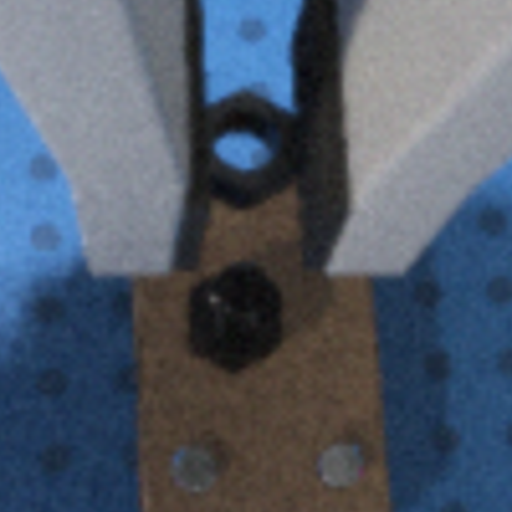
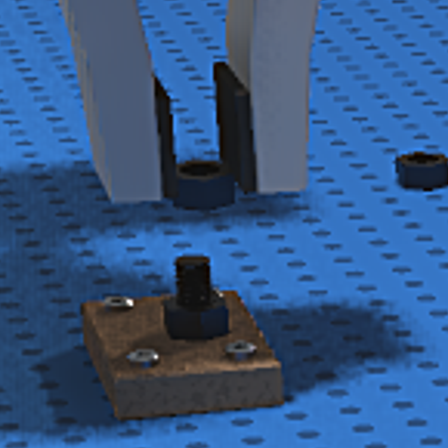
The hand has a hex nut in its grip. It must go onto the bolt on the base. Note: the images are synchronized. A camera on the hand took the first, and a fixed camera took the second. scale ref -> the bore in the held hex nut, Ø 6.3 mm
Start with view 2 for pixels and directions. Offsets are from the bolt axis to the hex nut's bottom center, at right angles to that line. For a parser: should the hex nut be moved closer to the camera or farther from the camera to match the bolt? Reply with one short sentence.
It should be moved farther from the camera.
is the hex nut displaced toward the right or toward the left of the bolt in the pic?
toward the right
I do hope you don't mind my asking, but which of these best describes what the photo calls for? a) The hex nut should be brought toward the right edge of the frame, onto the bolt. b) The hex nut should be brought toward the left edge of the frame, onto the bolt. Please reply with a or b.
b
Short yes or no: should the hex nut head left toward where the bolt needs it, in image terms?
Yes
